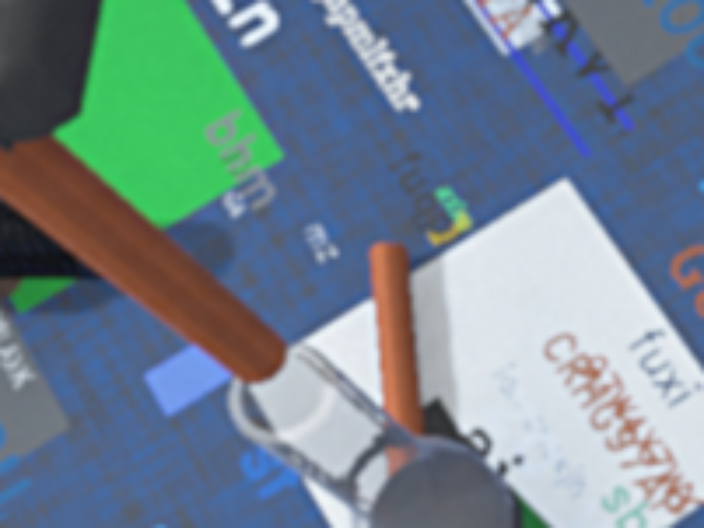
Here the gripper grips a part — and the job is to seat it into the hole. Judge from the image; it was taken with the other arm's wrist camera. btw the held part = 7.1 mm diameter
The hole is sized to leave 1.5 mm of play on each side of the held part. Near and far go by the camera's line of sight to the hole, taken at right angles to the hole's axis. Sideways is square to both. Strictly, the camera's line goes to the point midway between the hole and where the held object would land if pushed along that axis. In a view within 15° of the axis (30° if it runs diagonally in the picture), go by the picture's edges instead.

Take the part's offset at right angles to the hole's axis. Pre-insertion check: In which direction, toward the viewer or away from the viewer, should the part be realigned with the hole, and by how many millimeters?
Toward the viewer, 5 mm

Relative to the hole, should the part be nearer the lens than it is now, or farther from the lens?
Nearer

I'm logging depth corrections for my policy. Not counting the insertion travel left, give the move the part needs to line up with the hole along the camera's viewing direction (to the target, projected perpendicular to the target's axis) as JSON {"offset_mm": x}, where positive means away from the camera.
{"offset_mm": -5}

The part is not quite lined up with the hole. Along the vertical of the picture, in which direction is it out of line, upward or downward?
Upward

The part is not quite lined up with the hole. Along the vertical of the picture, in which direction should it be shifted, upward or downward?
Downward

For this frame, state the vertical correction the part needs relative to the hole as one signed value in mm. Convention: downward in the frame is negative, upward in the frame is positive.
-1 mm
